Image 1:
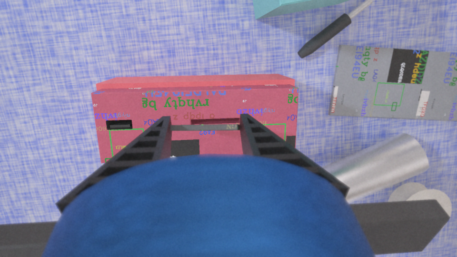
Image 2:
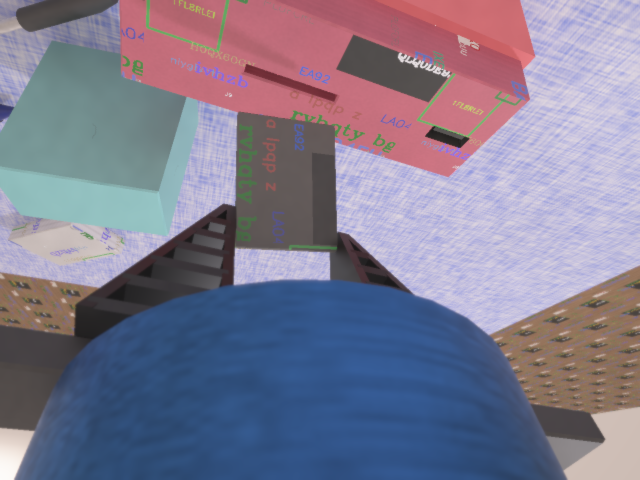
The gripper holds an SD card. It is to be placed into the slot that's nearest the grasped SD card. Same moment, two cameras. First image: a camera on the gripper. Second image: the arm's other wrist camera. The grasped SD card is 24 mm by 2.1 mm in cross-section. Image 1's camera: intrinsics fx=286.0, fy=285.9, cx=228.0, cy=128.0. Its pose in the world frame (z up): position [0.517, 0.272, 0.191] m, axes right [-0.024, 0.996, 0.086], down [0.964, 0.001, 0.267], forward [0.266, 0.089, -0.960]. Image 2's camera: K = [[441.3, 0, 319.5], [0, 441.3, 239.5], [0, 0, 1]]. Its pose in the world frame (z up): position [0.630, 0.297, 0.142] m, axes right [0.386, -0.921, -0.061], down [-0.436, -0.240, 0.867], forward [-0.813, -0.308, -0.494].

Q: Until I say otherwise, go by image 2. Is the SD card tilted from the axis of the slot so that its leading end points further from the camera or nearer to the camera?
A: Nearer

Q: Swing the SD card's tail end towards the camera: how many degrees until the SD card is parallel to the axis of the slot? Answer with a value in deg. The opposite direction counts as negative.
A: 18

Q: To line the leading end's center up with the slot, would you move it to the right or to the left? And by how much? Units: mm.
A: 0 mm
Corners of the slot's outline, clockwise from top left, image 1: (190, 119), (240, 118), (240, 123), (191, 124)
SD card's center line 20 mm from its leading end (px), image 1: (209, 127)
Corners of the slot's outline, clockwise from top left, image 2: (245, 65), (337, 96), (333, 103), (243, 73)

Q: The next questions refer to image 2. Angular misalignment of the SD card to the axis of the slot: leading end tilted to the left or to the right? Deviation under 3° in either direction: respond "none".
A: Left

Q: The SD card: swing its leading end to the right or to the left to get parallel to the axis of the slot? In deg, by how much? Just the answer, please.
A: 7° right
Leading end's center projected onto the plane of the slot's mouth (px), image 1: (215, 121)
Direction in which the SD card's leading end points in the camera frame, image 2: [-0.02, -0.98, 0.19]
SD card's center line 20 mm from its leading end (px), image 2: (287, 199)
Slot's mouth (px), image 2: (291, 84)
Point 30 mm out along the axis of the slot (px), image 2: (279, 178)
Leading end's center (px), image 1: (216, 128)
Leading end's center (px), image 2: (287, 120)
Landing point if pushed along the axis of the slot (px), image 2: (291, 84)
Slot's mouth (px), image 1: (215, 121)
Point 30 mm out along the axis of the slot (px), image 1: (218, 139)

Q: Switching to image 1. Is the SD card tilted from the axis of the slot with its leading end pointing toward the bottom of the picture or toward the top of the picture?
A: Down

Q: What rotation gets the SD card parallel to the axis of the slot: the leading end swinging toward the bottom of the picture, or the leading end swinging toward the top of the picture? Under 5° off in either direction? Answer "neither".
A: Up
